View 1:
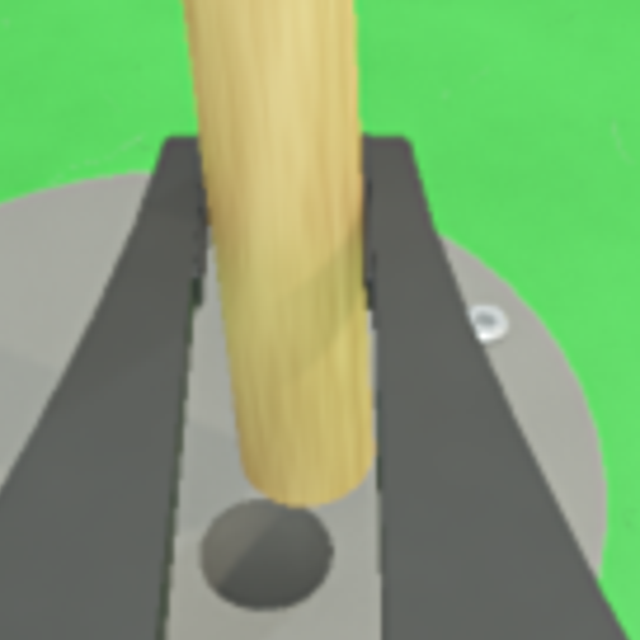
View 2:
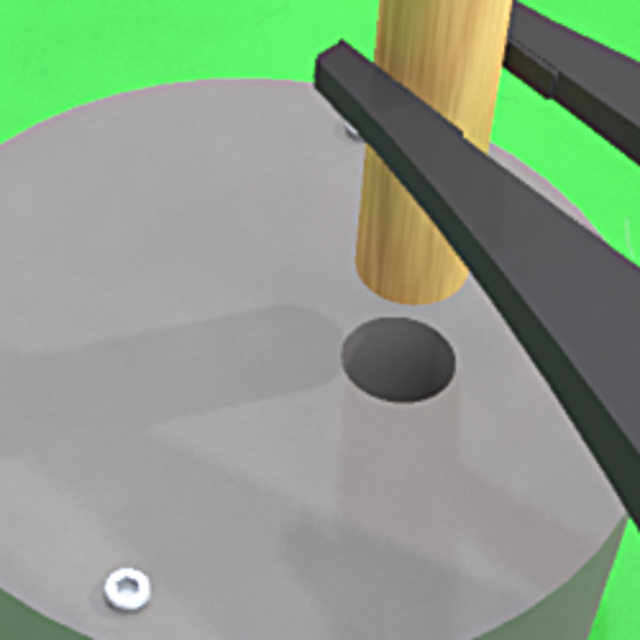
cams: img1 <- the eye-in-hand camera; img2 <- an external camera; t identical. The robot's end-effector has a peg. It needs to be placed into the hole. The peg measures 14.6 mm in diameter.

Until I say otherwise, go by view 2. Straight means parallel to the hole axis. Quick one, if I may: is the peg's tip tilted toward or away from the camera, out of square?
Away
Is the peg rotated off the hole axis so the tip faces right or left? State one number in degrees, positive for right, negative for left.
2
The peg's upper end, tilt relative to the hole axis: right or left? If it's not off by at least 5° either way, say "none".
none
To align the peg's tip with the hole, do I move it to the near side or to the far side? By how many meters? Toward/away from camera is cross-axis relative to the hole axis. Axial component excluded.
0.0061 m to the near side
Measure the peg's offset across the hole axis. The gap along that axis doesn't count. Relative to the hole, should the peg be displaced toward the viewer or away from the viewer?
Toward the viewer
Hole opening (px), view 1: [266, 552]
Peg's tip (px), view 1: [306, 451]
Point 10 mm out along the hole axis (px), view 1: [264, 496]
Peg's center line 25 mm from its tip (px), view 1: [292, 287]
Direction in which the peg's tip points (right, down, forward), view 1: [0.05, 0.80, 0.60]
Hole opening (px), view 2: [398, 359]
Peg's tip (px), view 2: [412, 262]
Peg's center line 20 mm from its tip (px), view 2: [425, 155]
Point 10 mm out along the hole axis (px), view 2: [407, 309]
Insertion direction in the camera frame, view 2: [0.06, 0.63, 0.77]
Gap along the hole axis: 0.0125 m
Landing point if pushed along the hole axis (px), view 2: [400, 324]
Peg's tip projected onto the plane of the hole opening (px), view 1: [306, 522]
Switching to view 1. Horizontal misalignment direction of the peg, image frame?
right
